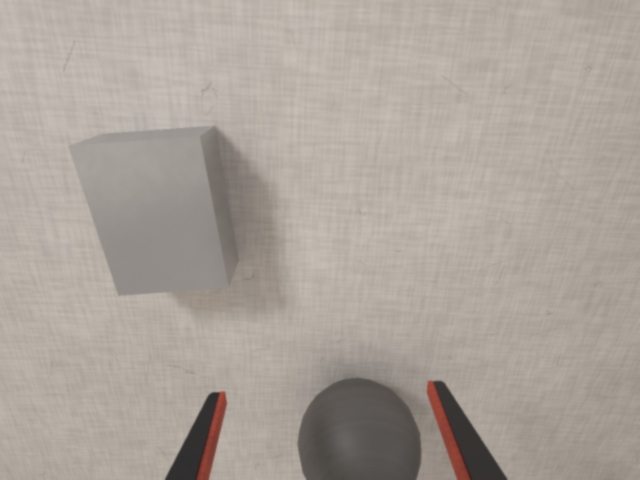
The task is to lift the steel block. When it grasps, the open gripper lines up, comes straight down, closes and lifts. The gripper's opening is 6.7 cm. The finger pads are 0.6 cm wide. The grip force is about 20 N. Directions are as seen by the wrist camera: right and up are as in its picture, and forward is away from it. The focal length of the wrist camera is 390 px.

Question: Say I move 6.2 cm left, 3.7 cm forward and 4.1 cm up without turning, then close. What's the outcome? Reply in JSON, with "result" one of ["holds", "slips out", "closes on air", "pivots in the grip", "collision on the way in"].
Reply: {"result": "holds"}
